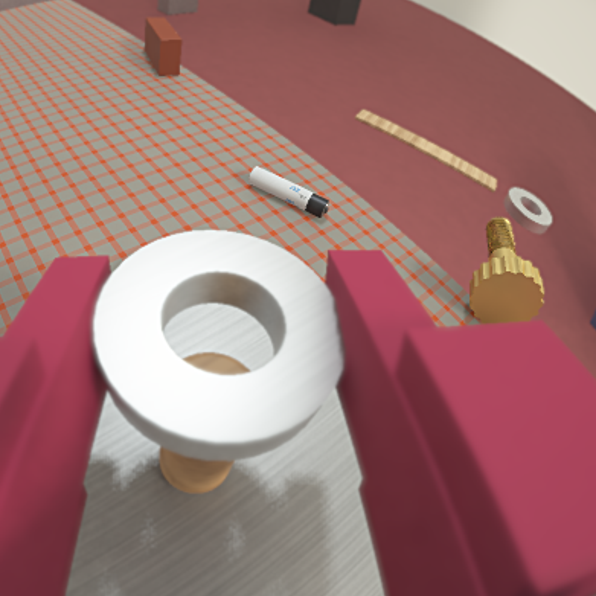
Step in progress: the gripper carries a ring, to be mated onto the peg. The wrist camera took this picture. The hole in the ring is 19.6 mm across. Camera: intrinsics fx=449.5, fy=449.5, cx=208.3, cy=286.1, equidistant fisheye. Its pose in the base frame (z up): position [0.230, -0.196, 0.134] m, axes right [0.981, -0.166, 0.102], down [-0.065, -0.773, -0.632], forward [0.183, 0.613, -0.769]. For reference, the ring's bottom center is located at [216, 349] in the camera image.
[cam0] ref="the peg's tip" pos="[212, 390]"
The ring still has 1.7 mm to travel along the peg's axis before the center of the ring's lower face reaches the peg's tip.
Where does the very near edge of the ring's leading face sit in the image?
[190, 457]

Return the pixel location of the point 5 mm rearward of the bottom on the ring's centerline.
[220, 333]

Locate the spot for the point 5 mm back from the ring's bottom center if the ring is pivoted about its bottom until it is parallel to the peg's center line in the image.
[220, 333]

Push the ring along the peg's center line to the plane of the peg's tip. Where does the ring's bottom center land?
[215, 355]

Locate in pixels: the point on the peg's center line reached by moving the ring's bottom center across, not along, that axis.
[214, 385]

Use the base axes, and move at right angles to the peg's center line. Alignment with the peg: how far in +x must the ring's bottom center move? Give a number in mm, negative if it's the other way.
-2

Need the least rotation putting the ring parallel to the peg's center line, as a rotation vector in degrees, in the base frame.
[0, 0, 0]

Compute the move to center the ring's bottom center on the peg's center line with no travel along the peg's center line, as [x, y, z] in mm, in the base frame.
[-1.6, -6.5, 0.0]

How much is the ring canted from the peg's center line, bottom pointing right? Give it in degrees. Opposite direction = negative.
0

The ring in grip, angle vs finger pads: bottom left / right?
Left

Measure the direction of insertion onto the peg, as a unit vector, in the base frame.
[0.00, 0.00, -1.00]

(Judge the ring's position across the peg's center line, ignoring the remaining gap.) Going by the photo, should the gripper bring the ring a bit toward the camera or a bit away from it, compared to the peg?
A bit toward the camera, 7 mm.
